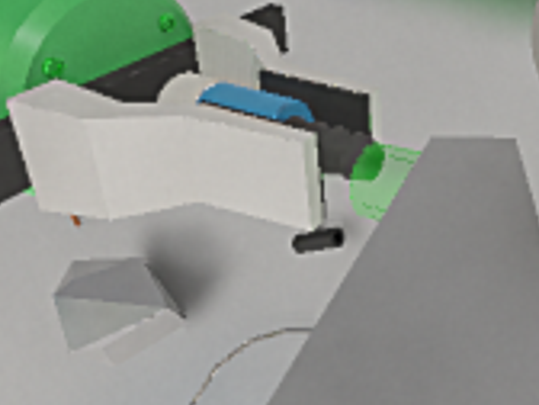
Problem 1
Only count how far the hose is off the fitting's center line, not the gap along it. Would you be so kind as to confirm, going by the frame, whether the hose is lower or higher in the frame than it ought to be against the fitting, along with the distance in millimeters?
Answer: Lower, 3.9 mm
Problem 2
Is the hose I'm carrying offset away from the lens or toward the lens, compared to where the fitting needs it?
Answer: It's offset toward the lens.
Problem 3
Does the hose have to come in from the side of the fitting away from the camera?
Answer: No
